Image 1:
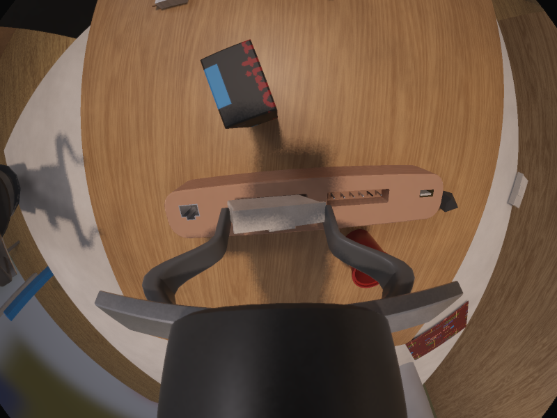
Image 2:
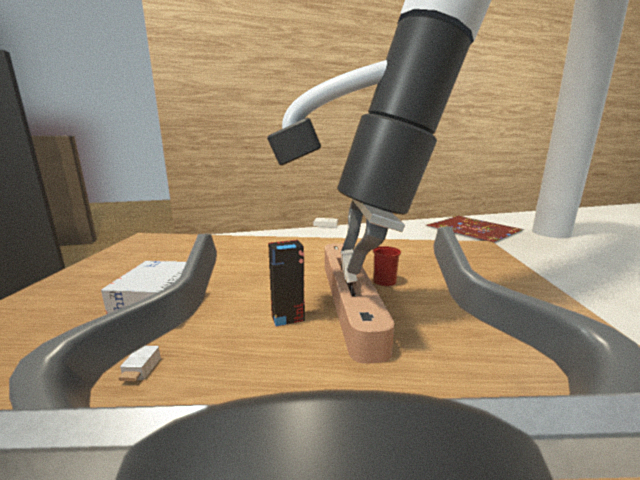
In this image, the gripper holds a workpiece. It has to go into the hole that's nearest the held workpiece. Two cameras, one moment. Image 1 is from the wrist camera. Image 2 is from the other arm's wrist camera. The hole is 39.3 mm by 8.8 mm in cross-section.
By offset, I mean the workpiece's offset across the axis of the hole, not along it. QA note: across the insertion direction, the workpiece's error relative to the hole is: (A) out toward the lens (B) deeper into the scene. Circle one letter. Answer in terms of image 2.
A
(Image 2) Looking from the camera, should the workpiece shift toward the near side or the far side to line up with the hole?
Far side
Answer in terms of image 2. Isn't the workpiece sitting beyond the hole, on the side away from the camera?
No
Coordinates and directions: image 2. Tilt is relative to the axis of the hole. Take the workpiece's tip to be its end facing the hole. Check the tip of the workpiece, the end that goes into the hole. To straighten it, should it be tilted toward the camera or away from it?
Away from it
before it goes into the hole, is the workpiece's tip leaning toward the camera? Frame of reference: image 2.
yes
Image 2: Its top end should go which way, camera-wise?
Toward the camera.
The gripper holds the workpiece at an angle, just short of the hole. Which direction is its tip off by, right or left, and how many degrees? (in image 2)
Right, 12 degrees
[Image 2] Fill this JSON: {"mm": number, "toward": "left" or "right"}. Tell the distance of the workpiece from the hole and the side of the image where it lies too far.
{"mm": 2, "toward": "left"}
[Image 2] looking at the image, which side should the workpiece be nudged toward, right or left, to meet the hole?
right
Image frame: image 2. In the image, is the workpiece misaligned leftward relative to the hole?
Yes
